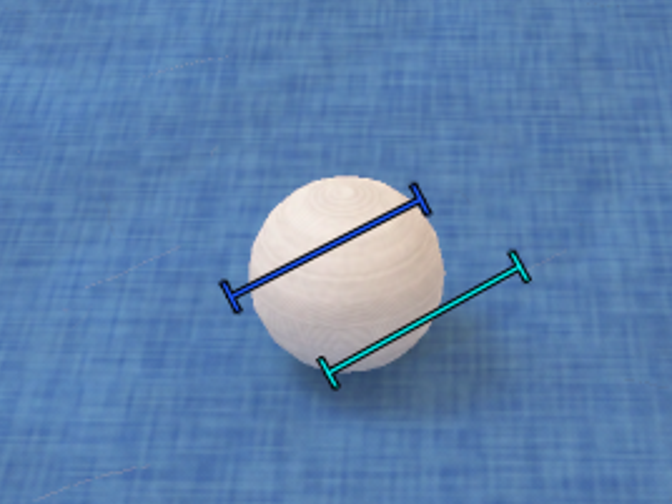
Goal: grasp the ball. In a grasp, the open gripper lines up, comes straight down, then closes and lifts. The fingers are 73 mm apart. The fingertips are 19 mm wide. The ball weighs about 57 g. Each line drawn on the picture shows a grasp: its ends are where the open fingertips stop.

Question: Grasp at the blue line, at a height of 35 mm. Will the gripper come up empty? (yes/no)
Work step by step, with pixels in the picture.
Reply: Open fingertips: [230, 296] and [420, 199]
Way in: clear.
The fingers overlap it by 22 mm from their tips.
Width at the pads: 53 mm
Once gripped, the pads press on it about 10° from head-on.
Weight: about 57 g
Center of mass: [346, 274], 7 mm horizontally from the middle of where it's gripped
The pads can hold that.
Answer: no
